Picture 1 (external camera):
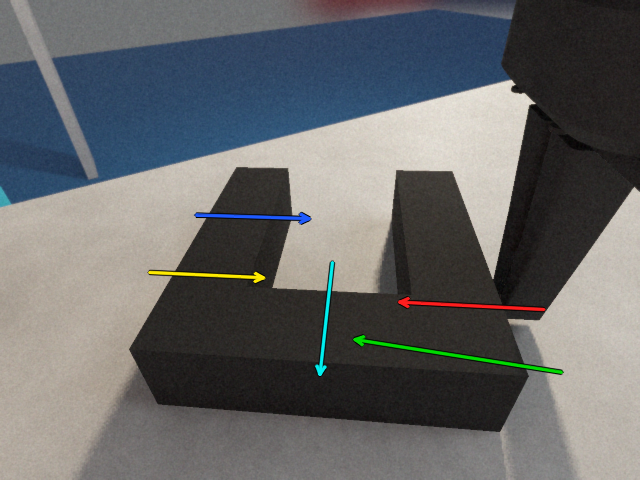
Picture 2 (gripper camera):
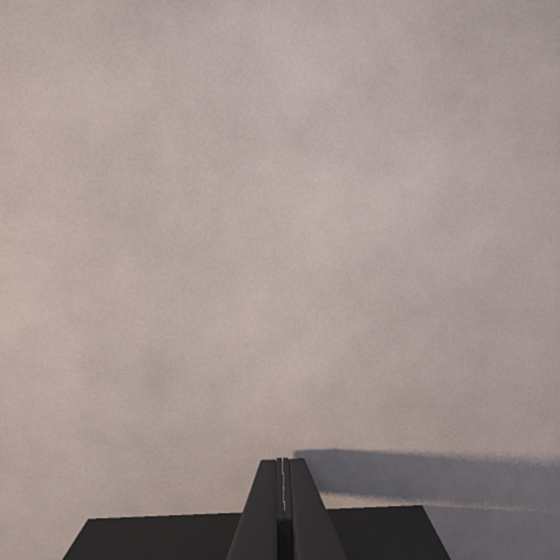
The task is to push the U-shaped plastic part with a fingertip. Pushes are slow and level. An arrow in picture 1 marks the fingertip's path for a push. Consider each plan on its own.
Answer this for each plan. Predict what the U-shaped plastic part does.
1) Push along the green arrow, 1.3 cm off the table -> It slides, and turns clockwise by about 15° (seen from above).
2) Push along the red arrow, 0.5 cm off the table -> It slides along with almost no turn.
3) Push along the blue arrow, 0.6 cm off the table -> It slides, and turns clockwise by about 20° (seen from above).
